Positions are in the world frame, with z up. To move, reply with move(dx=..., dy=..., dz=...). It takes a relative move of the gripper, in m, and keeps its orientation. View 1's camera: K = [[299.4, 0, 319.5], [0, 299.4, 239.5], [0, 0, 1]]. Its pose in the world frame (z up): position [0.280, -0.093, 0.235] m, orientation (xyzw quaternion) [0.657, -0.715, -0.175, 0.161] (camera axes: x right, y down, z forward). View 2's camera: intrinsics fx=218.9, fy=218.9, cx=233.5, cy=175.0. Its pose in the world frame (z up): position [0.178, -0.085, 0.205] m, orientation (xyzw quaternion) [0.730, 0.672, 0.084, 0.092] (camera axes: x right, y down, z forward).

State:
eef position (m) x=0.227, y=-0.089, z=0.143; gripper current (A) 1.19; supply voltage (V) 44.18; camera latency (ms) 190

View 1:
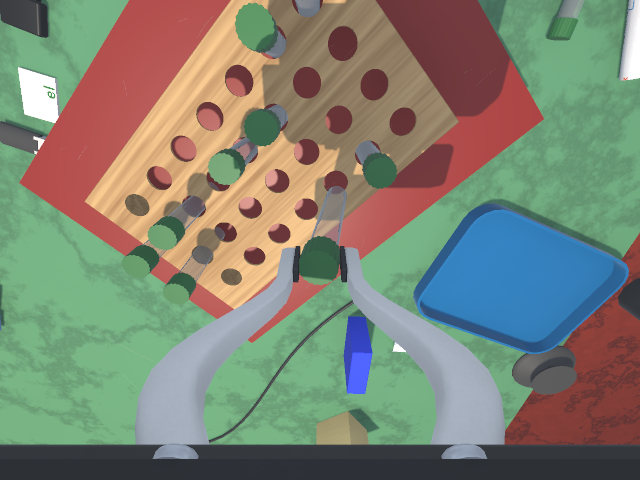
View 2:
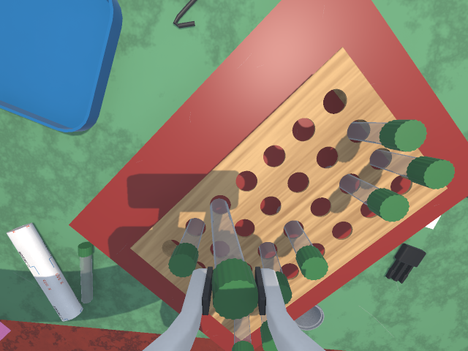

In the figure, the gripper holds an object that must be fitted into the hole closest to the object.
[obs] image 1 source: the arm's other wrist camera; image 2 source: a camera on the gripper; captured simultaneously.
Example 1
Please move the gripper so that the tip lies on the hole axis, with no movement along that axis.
move(dx=0.003, dy=0.000, dz=0.000)
